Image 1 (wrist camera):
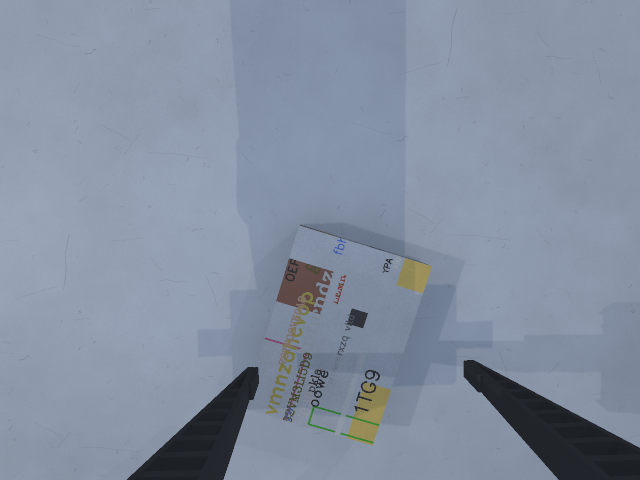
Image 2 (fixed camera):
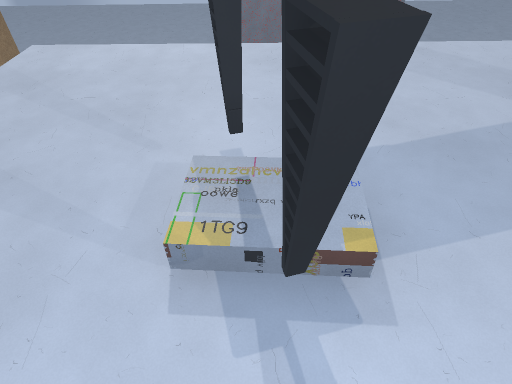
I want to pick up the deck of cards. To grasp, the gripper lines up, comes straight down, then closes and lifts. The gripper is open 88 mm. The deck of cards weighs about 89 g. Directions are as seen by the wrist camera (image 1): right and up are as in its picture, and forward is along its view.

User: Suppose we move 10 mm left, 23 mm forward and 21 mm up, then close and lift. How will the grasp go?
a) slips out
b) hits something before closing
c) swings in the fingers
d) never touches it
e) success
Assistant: e
